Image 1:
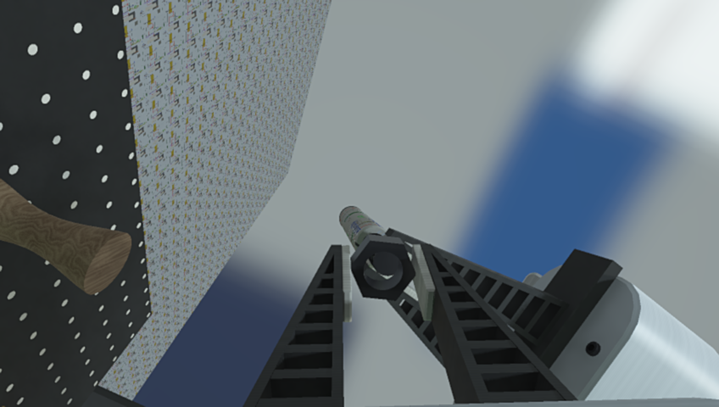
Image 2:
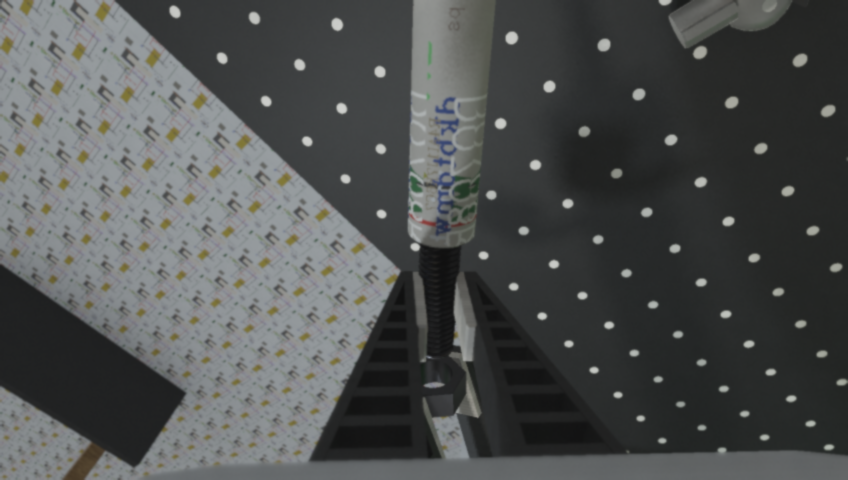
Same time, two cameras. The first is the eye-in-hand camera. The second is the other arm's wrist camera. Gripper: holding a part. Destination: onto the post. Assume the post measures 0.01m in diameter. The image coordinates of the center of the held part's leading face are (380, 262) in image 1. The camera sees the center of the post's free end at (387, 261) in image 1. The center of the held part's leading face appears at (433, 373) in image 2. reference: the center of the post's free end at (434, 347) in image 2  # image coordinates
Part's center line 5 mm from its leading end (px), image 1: (381, 267)
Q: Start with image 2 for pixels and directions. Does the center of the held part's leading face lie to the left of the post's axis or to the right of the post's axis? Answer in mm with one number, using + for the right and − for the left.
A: 0
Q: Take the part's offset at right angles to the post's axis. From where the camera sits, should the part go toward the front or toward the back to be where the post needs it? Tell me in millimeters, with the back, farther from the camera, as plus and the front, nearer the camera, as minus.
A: -5 mm
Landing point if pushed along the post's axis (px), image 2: (435, 334)
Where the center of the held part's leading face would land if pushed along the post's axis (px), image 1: (373, 253)
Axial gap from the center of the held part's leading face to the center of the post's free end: 14 mm
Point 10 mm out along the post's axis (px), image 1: (393, 268)
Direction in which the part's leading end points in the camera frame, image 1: [-0.05, -0.13, 0.99]
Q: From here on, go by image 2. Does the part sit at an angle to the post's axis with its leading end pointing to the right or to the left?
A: Left
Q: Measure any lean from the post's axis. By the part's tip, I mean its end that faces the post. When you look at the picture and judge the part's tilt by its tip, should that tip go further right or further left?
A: The tip should go further right.
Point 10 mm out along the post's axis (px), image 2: (433, 376)
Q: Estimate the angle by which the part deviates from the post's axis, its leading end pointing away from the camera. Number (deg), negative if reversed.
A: -1.2
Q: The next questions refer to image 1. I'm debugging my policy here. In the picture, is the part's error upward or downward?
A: Upward
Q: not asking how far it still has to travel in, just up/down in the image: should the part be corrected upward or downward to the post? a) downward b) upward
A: a
